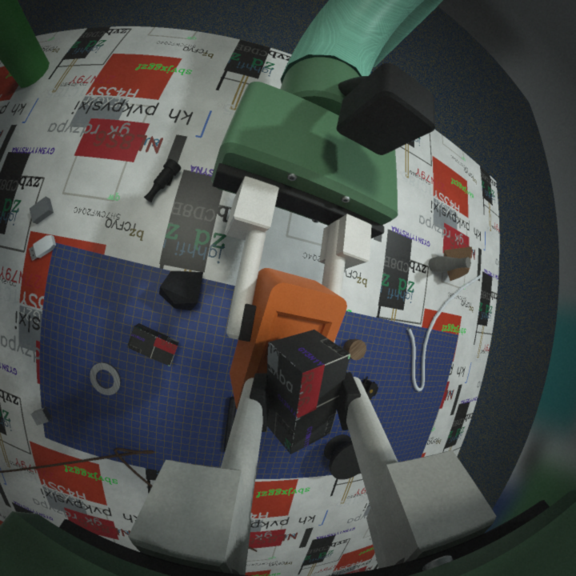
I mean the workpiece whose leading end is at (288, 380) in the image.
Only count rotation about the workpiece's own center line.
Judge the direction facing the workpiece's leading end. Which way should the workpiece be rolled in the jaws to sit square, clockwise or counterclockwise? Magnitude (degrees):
5° clockwise

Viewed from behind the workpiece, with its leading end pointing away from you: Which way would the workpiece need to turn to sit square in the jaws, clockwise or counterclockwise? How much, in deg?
5° counterclockwise

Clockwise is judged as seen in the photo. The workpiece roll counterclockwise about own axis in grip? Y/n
no

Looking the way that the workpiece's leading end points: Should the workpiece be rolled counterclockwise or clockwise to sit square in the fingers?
counterclockwise
